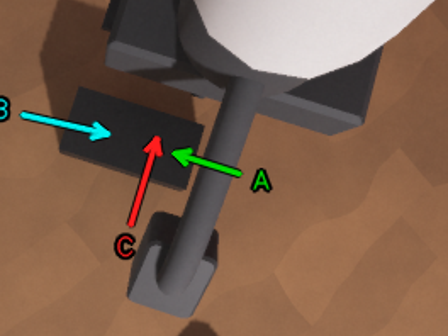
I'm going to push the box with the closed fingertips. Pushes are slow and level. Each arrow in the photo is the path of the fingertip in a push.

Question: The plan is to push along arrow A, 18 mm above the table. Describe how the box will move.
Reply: It slides along with almost no turn.
